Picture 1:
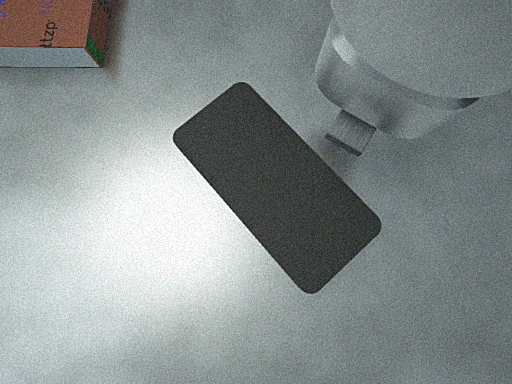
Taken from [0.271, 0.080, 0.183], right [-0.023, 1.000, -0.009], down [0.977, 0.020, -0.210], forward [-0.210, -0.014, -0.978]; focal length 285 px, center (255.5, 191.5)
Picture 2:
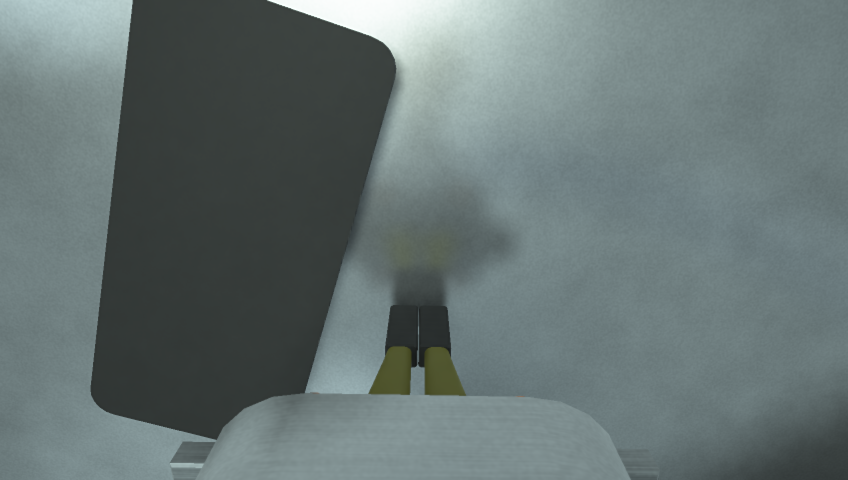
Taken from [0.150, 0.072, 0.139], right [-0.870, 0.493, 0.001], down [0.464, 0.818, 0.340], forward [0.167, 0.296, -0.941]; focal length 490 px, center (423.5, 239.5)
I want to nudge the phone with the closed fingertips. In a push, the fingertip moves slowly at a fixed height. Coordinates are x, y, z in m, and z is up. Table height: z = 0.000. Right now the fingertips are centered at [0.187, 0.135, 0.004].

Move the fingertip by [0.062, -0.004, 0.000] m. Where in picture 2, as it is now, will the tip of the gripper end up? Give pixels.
[249, 390]

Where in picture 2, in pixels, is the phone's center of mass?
[230, 246]

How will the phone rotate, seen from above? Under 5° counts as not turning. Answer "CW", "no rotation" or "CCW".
CW

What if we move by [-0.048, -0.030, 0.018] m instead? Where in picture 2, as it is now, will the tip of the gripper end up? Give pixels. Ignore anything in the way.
[530, 169]
